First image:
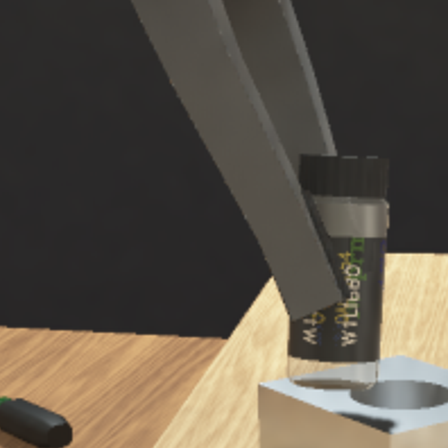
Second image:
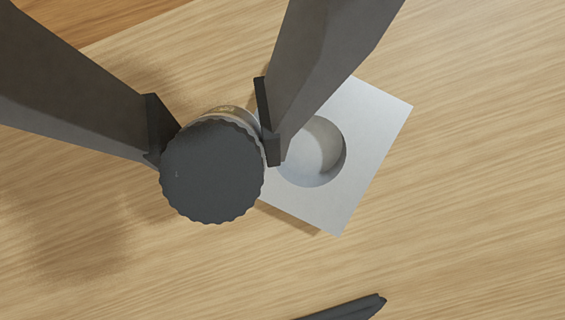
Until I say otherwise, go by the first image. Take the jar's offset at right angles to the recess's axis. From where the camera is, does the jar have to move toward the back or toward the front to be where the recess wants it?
back
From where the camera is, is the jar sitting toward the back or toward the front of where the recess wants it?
front
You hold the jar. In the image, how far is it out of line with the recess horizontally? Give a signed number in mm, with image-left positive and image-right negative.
+23.0 mm
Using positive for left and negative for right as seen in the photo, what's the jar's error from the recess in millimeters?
+23.0 mm
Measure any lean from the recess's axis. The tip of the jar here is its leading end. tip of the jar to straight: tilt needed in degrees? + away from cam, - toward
+8°
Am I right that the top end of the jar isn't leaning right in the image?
No
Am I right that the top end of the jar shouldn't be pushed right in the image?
Yes
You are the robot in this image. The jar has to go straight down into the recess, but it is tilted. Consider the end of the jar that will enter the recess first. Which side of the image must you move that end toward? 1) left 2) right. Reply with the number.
2
